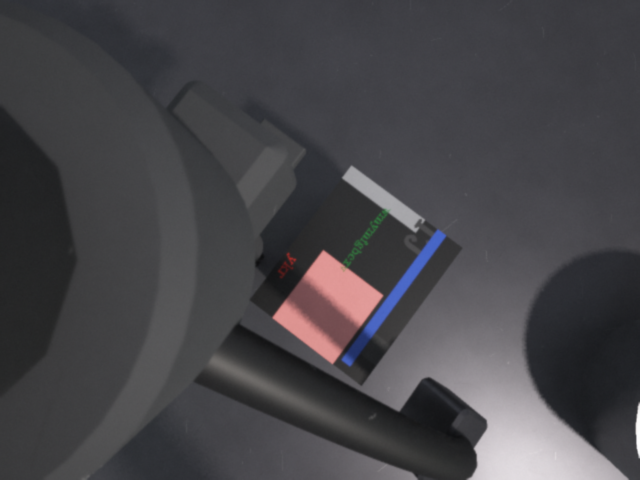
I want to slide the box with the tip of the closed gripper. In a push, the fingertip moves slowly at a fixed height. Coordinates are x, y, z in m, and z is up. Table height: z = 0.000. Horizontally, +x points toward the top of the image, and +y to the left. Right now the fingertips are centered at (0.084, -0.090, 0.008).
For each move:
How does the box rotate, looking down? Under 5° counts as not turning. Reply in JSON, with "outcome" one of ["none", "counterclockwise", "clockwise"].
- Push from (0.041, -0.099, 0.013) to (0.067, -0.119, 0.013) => {"outcome": "clockwise"}
